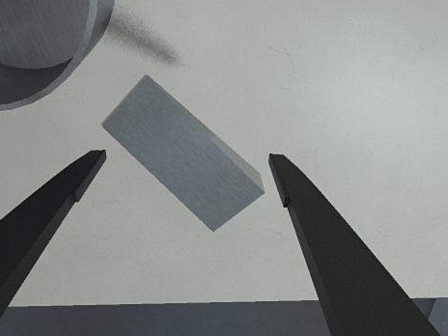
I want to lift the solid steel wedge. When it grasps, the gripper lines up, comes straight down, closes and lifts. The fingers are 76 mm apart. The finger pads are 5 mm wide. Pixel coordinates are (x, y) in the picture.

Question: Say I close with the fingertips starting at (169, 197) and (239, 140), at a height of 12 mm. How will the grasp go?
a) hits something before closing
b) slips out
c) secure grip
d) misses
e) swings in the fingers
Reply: c
